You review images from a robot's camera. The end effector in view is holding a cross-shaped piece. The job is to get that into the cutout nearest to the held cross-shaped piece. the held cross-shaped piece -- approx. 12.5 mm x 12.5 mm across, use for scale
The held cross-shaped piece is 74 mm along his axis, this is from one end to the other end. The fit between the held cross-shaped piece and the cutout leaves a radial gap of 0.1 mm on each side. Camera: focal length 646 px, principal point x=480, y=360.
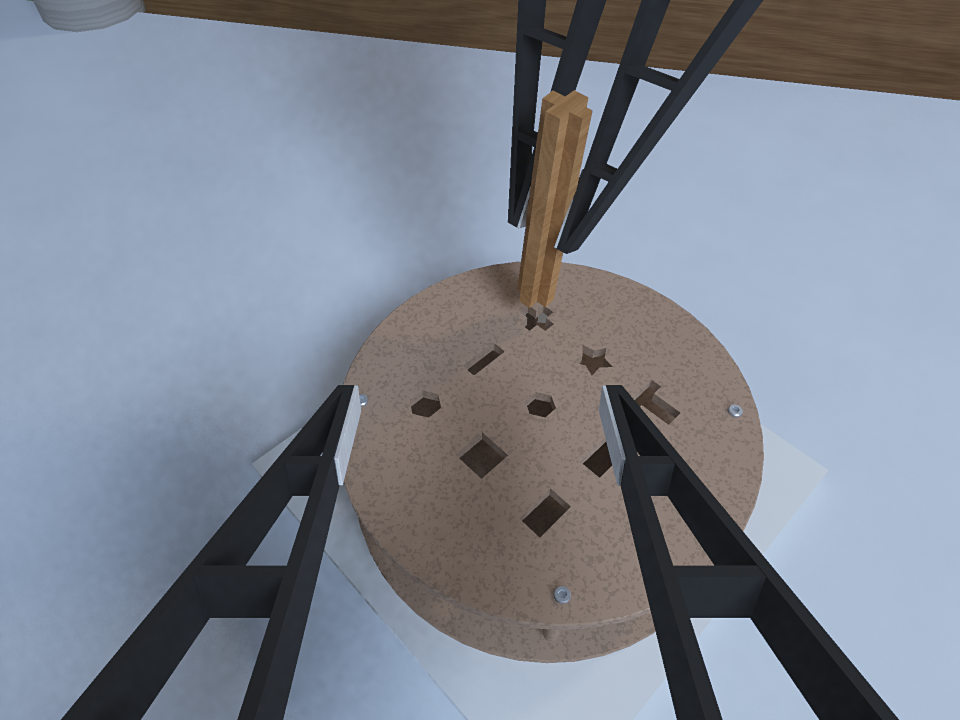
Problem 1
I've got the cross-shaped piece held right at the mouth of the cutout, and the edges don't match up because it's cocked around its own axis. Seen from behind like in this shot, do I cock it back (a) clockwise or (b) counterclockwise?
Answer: a
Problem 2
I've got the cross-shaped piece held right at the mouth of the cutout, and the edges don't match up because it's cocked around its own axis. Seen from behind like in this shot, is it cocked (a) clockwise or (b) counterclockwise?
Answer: b
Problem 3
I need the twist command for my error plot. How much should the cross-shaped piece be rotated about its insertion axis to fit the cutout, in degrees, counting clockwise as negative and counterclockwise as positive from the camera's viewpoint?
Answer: -6°
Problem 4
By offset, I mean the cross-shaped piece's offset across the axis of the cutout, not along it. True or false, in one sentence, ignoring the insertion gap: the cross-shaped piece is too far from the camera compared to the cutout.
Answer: True, it is too far from the camera.
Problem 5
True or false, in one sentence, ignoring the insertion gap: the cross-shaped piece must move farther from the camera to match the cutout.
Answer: False, it must not move farther from the camera.
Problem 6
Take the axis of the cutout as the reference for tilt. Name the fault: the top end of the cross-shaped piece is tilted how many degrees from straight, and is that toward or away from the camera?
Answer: 3 degrees toward the camera
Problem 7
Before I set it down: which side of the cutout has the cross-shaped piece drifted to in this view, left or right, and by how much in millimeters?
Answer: Left, 1.2 millimeters
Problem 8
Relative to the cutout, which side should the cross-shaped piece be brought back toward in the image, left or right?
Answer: Right
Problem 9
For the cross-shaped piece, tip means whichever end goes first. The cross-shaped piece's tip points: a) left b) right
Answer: a
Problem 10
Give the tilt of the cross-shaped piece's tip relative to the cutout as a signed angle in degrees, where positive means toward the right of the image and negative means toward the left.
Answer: -3°
